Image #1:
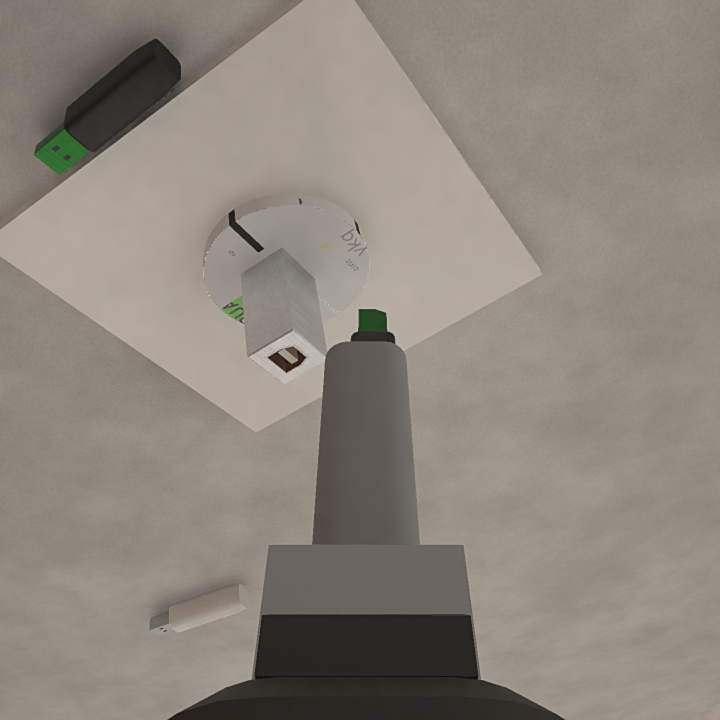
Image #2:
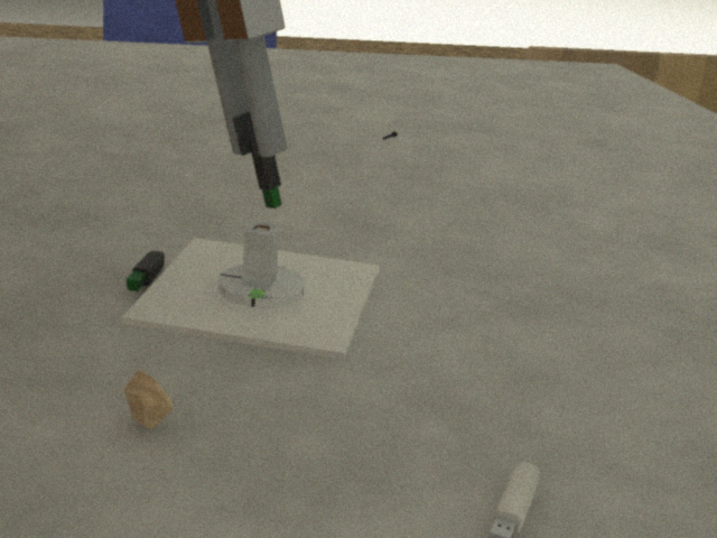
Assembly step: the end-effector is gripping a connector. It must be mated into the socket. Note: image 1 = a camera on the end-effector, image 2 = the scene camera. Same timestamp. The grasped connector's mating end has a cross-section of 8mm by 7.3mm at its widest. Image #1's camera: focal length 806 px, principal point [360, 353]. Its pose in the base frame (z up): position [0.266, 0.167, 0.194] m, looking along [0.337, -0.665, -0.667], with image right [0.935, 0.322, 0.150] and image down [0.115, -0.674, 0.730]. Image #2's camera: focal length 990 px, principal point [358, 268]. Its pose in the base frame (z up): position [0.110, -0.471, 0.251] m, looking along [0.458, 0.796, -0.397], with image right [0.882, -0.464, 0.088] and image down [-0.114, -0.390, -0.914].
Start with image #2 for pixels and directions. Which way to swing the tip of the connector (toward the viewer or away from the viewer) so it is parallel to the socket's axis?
Away
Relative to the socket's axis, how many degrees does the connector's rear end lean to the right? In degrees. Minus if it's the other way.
-15
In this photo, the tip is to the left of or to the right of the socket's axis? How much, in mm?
7 mm right
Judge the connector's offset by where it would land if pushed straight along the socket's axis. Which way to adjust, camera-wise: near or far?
Near.
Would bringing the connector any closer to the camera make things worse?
No
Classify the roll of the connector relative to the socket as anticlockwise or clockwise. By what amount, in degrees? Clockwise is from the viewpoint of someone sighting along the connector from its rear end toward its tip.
34° clockwise
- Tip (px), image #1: [372, 321]
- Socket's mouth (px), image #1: [288, 358]
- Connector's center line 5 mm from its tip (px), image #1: [372, 331]
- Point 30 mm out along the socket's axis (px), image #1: [299, 446]
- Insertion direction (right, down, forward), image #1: [-0.15, -0.73, 0.67]
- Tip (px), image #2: [274, 206]
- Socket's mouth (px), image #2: [262, 227]
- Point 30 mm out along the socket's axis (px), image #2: [264, 177]
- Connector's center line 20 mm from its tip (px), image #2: [267, 174]
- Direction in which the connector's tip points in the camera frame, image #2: [0.18, 0.92, 0.35]
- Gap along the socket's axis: 4 mm
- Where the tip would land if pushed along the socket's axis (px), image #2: [274, 212]
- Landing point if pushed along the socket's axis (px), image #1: [370, 311]
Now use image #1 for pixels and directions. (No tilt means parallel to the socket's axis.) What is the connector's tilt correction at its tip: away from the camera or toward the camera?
The tip needs 14° toward the camera.
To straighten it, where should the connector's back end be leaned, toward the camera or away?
It should be leaned away from the camera.
